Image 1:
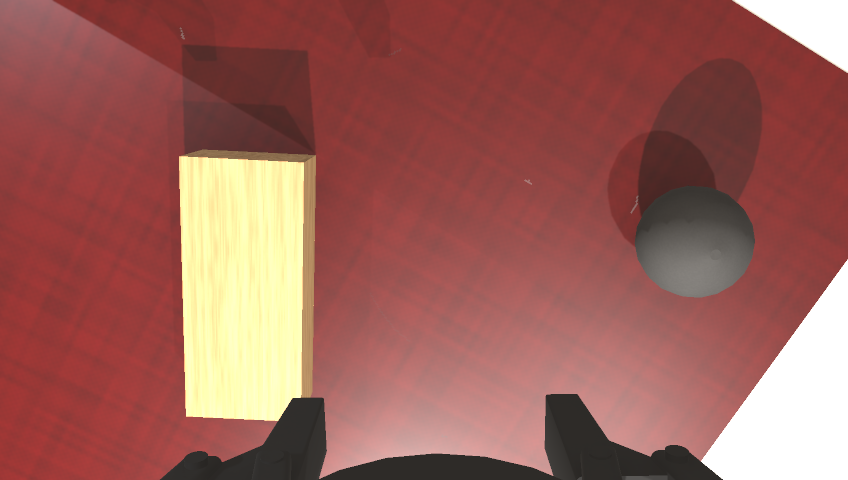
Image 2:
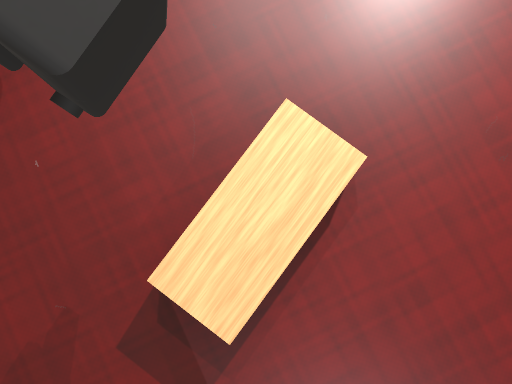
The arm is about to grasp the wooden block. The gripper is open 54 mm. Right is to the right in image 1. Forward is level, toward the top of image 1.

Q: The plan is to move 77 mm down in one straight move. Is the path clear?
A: Yes

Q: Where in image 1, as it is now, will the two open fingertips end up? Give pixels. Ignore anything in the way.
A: (357, 321) and (509, 319)

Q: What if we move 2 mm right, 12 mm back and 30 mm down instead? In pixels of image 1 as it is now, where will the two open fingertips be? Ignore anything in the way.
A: (348, 414) and (533, 411)

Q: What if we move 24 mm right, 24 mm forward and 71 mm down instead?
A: (423, 259) and (583, 256)
